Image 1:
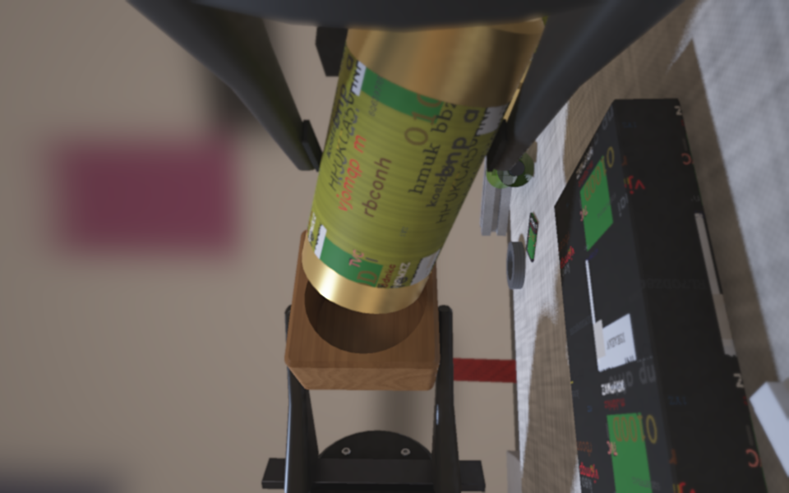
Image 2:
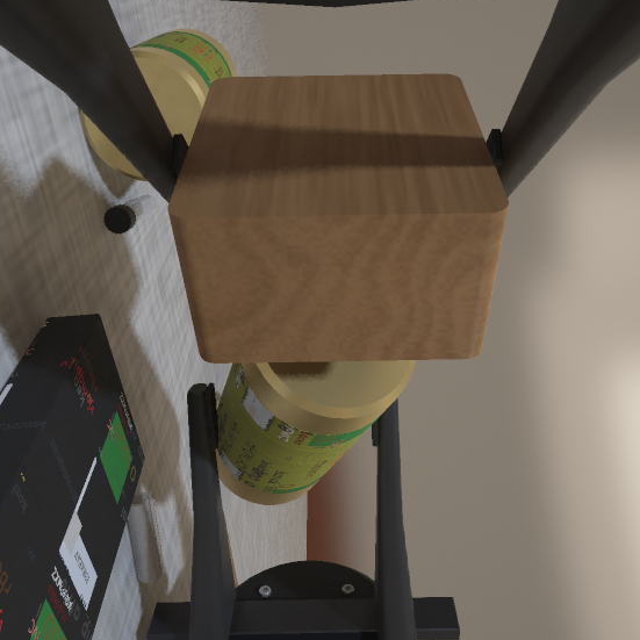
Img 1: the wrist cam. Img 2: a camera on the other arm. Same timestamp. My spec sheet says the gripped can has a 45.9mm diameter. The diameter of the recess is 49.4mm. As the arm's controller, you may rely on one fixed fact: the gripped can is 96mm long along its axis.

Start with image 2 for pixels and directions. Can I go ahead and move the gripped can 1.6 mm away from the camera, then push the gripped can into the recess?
Not yet. That move goes the wrong way. Tilt the gripped can's tail end 17 degrees right and 19 degrees towards the camera, pivoting on its leading end. Shift the gripped can 1.6 mm towards the camera. Then slide it straight in.
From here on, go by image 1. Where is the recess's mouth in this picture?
(365, 293)
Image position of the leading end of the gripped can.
(363, 268)
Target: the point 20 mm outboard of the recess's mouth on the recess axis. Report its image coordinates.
(361, 270)
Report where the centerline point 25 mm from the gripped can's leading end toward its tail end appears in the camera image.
(381, 216)
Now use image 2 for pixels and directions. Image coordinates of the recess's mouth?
(337, 279)
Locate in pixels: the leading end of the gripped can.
(336, 332)
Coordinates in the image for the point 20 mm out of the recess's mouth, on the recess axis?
(338, 339)
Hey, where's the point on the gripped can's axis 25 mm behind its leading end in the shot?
(313, 370)
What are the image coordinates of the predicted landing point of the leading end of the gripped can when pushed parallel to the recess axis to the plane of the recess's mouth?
(335, 275)
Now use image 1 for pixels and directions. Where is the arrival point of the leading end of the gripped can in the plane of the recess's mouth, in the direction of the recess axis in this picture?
(367, 289)
